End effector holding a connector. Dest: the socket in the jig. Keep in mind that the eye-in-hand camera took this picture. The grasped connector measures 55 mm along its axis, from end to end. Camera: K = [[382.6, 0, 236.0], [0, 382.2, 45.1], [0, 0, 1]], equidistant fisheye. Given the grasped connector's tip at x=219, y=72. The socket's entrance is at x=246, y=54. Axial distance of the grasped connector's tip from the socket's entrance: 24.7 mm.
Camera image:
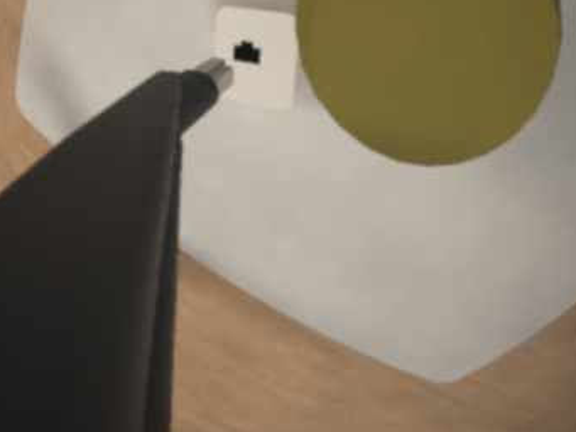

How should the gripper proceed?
Tilt the connector's rear end 3.9° up in the image, pivoting on its tip. Then guide it straight in.
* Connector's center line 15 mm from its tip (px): x=198, y=88
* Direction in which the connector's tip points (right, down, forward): [0.42, -0.30, 0.86]
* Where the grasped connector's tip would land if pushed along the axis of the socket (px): x=246, y=54
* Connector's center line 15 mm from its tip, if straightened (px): x=198, y=85
